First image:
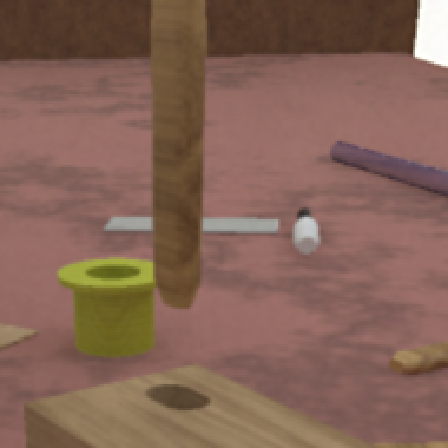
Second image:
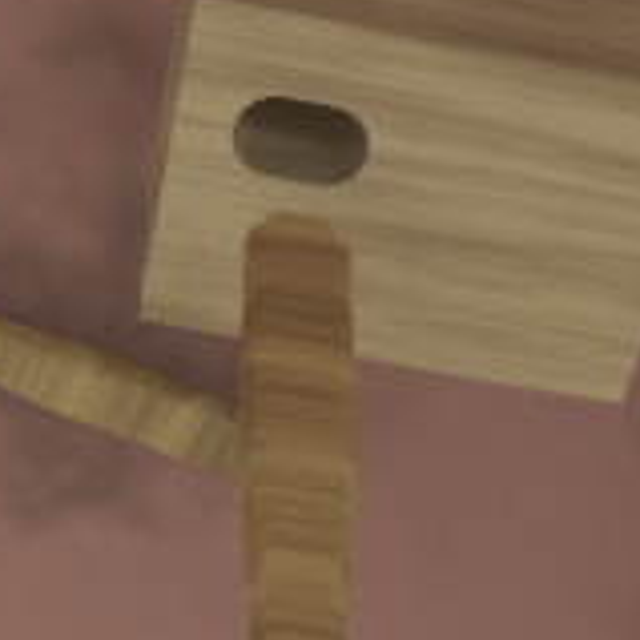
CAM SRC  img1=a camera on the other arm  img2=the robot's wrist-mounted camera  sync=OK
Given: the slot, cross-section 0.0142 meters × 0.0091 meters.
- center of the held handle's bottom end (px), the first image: (176, 304)
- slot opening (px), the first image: (177, 396)
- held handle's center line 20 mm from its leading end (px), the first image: (177, 175)
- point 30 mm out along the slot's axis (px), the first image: (178, 216)
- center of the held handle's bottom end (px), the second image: (297, 227)
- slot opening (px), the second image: (300, 142)
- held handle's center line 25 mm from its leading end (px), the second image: (297, 381)
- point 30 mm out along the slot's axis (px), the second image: (301, 309)
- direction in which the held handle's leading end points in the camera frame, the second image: [0.00, -0.73, 0.68]
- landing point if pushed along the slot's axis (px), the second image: (297, 142)
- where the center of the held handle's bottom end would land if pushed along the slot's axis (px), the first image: (176, 396)
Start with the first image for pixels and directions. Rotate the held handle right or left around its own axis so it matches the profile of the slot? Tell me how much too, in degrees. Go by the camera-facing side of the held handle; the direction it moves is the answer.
0°
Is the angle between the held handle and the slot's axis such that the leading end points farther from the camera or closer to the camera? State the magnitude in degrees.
0°
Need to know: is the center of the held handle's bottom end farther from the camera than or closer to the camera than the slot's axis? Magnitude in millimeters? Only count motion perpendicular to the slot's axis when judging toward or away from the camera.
0.2 mm farther
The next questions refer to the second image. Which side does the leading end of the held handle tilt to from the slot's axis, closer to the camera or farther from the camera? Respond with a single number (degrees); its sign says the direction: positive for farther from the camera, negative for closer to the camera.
0
